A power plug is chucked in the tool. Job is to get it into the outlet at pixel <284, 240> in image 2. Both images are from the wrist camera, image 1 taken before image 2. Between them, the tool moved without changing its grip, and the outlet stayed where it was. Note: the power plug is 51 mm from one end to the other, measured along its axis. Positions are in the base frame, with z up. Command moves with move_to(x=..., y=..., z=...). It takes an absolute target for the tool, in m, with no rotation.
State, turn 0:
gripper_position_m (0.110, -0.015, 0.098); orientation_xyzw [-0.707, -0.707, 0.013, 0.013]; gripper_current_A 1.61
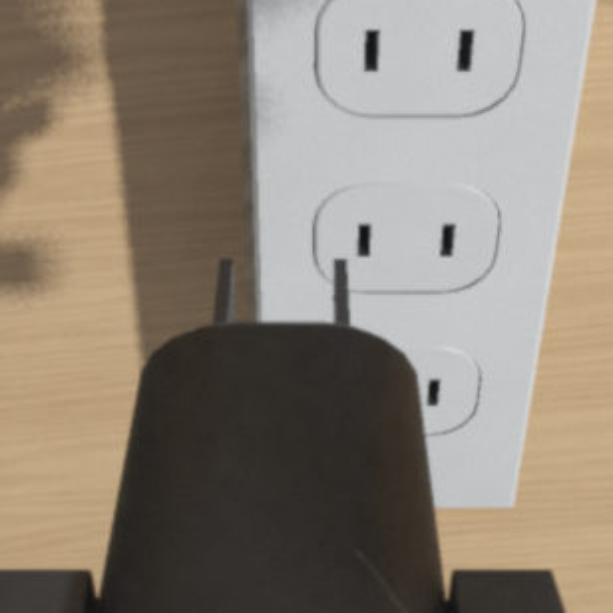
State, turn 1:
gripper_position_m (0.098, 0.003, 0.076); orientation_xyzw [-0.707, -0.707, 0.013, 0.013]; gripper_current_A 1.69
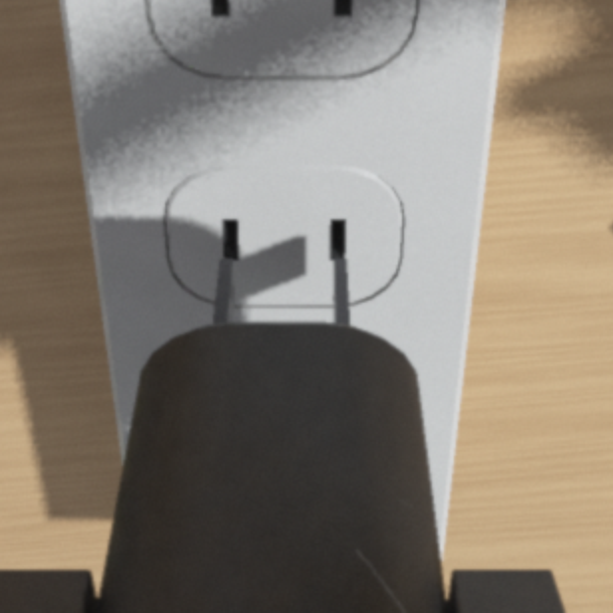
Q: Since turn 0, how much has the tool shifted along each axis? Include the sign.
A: (-0.012, 0.018, -0.022)

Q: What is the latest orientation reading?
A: [-0.707, -0.707, 0.013, 0.013]

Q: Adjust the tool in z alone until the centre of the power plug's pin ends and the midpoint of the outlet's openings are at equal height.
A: move_to(x=0.098, y=0.003, z=0.071)

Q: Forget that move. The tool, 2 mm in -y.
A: move_to(x=0.098, y=0.001, z=0.076)
